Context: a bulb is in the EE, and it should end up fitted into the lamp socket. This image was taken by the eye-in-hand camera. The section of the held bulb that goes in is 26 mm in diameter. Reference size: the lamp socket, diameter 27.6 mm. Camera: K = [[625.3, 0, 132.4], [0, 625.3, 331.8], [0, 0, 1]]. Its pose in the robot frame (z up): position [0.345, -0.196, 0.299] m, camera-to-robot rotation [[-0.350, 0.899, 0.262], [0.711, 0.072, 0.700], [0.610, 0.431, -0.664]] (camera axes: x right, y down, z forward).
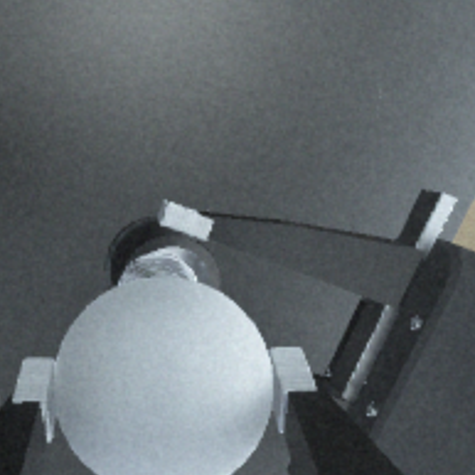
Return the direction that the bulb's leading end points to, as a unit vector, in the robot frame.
[-0.19, 0.60, -0.78]

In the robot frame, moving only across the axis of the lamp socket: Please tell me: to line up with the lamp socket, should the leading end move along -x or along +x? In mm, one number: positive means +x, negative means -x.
0.2

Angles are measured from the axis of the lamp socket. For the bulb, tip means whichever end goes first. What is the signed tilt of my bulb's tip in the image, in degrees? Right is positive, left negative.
9°

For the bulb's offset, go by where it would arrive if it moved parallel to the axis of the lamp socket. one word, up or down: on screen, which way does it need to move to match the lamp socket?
down

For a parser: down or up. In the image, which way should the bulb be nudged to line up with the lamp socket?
down

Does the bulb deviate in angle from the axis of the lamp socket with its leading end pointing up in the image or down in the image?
up

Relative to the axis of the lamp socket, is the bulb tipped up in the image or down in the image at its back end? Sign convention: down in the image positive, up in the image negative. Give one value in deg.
8

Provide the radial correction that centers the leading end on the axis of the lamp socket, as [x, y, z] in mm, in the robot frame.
[0.2, 5.7, 3.6]
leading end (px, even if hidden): [158, 289]
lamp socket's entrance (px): [170, 287]
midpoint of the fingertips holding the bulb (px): [161, 372]
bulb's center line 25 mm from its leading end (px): [159, 324]
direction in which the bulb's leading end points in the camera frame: [0.02, -0.46, 0.89]
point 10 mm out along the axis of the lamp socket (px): [176, 295]

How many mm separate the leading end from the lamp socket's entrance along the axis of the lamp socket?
Unclear from this far: roughly 0 to 14 mm. A closer look would help.
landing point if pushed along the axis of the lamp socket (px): [152, 281]
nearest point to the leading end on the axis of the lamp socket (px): [177, 296]
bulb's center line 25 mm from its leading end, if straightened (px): [173, 312]
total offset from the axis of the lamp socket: 6.7 mm
